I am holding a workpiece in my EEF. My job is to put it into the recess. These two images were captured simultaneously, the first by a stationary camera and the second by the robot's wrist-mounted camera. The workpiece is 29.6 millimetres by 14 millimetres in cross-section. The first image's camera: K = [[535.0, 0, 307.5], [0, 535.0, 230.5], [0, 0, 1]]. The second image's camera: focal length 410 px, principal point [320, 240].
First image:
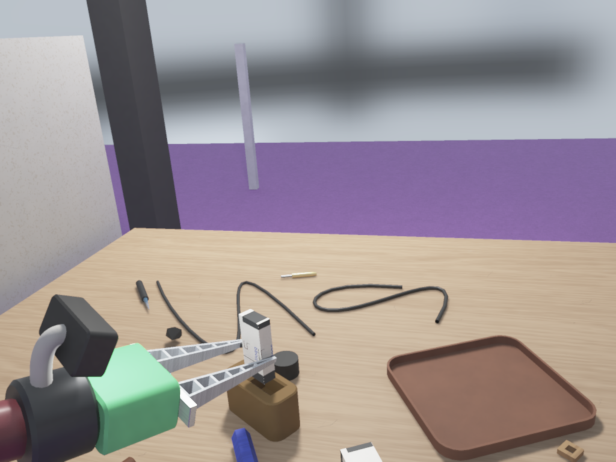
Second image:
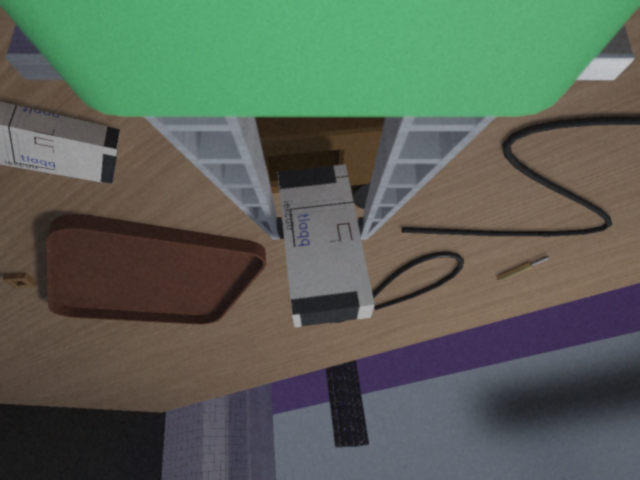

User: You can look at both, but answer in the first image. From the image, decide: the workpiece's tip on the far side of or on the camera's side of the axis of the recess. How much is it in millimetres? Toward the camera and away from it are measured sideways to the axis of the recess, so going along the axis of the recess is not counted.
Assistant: 0 mm
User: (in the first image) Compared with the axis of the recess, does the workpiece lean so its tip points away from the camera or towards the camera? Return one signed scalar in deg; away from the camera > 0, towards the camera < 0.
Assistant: -1
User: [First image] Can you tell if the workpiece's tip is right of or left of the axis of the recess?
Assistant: left
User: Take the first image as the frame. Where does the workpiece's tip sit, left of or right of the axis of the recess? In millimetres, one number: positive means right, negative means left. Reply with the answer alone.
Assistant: -6
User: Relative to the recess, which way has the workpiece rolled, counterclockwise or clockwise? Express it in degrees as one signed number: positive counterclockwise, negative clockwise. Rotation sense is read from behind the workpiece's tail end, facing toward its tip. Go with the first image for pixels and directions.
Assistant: 0
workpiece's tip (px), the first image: [260, 375]
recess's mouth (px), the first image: [266, 382]
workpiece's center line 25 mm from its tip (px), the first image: [258, 353]
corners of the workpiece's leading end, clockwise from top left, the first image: [245, 372], [256, 366], [275, 377], [264, 384]
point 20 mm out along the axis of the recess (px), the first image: [265, 365]
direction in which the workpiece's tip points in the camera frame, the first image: [0.06, 0.94, 0.33]
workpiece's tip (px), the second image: [312, 178]
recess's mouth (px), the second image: [303, 169]
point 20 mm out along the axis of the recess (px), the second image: [308, 204]
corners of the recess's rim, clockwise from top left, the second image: [265, 159], [339, 152], [338, 177], [270, 184]
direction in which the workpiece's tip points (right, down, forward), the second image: [-0.13, -0.86, 0.49]
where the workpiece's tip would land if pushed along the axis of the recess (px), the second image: [310, 162]
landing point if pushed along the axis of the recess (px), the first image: [261, 383]
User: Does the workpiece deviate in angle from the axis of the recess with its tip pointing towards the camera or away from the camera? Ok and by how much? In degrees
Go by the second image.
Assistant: 1° towards
